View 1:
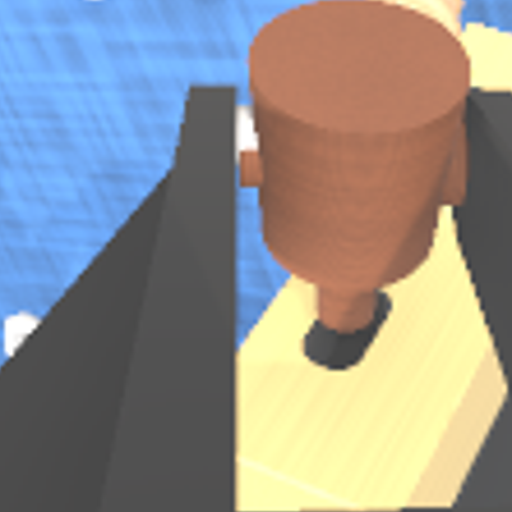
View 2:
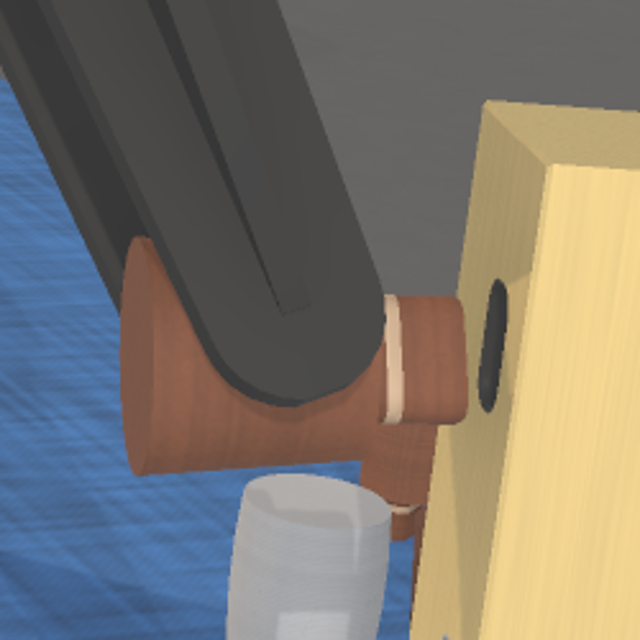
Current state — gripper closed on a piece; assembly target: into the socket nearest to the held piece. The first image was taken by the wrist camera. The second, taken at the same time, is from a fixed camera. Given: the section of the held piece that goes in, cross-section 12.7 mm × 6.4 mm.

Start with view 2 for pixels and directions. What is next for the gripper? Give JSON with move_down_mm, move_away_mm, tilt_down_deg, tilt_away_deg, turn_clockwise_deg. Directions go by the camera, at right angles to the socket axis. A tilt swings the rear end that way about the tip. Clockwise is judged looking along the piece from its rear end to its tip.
{"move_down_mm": -1.7, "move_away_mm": 0.8, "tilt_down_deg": -3, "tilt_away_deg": -1, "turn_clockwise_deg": 29}

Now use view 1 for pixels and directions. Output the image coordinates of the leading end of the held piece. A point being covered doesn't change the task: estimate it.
[343, 292]

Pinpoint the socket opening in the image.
[347, 324]

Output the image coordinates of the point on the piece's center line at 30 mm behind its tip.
[358, 79]

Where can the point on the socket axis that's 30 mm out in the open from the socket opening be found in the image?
[355, 127]

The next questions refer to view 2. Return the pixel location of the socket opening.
[493, 346]

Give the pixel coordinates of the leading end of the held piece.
[458, 360]

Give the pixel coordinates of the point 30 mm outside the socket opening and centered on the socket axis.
[195, 324]

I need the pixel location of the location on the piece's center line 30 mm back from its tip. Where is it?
[158, 356]

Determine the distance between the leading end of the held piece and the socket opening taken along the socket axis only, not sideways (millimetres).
3.6 mm

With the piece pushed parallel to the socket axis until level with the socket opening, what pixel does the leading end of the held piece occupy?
[494, 362]

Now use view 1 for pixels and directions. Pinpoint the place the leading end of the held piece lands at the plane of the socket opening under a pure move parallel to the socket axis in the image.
[342, 313]

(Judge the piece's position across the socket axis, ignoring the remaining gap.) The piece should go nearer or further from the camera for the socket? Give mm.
Nearer, 1.7 mm.

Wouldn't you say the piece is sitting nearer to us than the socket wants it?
No
